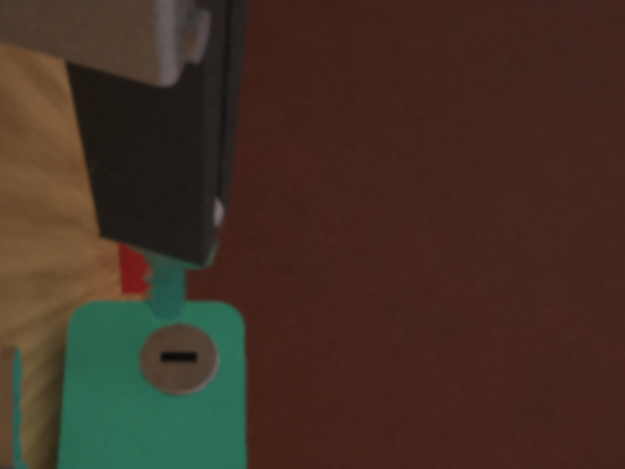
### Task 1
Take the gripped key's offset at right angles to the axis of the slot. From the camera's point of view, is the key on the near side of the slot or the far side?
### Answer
The near side.

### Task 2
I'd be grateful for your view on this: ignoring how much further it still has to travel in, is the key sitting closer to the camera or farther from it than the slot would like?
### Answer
closer

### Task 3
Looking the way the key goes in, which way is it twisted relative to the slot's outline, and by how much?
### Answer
Clockwise, 19°

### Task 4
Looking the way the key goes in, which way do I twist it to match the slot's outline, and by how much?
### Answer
Counterclockwise, 19°

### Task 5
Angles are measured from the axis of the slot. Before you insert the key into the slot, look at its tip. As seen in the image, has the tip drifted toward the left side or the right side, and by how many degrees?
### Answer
The left side, 2 degrees

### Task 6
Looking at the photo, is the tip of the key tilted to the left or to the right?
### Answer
To the left.

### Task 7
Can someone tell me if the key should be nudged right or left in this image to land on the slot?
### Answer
It should be nudged right.

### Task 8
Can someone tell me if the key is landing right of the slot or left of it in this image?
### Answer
It's landing left of it.

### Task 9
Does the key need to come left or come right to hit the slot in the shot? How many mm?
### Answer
Right, 3.3 mm
